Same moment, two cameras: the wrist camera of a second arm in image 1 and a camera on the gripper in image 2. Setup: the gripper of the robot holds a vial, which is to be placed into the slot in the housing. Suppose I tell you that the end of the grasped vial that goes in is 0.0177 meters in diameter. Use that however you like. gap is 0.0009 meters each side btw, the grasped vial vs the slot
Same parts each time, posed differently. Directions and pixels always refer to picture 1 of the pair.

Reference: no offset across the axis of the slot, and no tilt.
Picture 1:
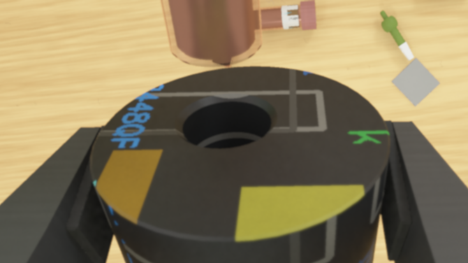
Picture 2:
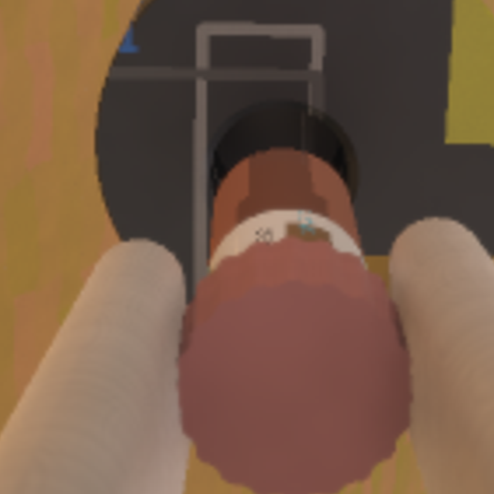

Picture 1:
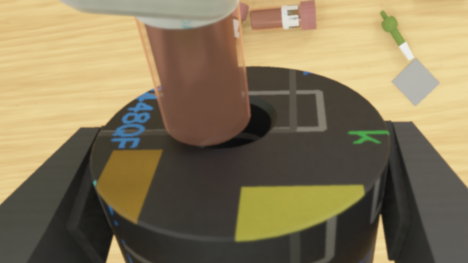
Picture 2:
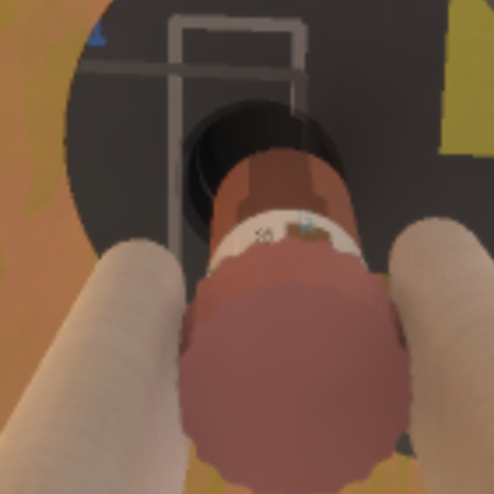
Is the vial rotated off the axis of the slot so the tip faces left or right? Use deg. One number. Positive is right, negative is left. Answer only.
1

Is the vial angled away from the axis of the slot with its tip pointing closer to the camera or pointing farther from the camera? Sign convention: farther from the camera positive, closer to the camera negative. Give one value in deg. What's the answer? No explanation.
7
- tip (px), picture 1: [208, 119]

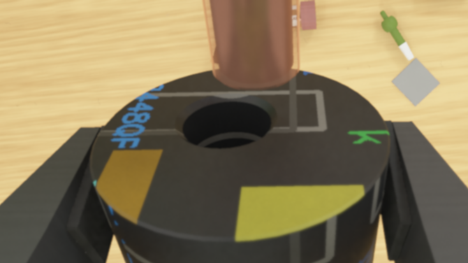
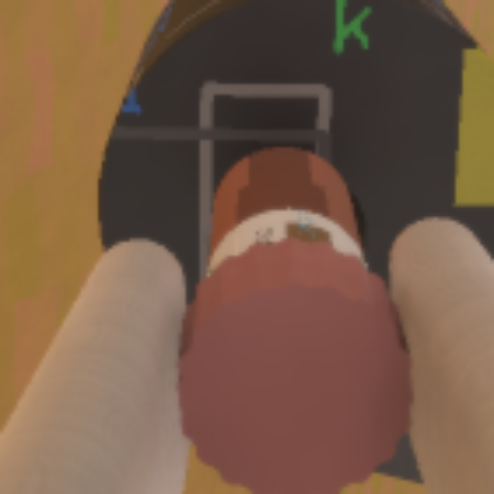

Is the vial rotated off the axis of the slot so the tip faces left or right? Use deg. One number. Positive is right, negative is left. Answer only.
0

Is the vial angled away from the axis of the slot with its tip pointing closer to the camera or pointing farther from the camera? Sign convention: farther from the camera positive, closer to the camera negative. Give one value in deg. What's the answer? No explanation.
0
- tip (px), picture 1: [256, 71]

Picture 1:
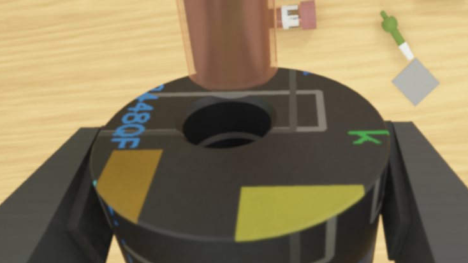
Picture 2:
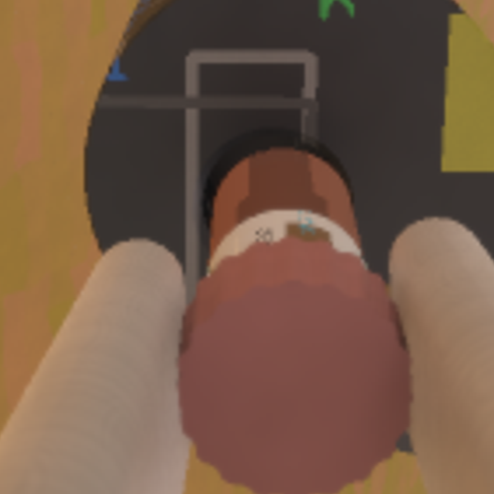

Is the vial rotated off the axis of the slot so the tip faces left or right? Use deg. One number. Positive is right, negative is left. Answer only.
0

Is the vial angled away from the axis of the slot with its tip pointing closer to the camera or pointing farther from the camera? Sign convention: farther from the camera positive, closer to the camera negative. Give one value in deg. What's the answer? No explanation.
-1
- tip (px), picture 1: [233, 72]
